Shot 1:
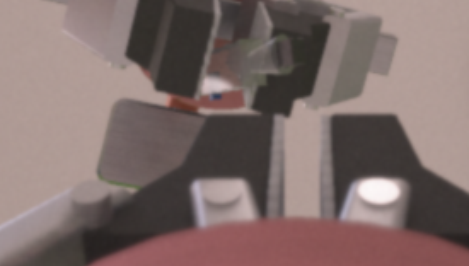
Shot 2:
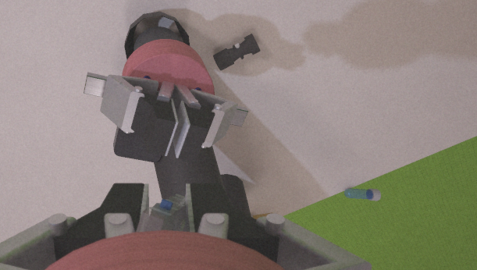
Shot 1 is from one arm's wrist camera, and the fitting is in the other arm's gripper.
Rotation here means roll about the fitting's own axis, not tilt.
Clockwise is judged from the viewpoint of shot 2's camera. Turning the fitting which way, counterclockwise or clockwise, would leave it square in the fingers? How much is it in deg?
18 degrees counterclockwise
